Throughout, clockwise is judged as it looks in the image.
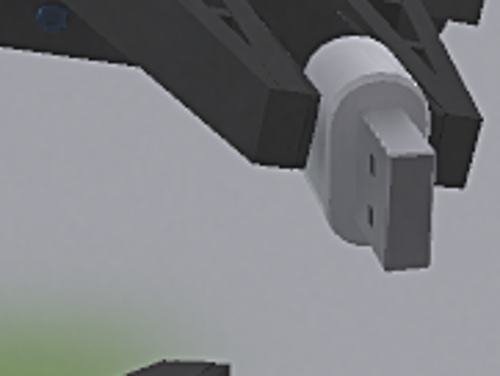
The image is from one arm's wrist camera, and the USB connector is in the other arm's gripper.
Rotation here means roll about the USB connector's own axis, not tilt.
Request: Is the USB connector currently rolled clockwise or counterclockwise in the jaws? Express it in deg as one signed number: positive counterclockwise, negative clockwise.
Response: +13

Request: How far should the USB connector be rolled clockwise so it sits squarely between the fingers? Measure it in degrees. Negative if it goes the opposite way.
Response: +13
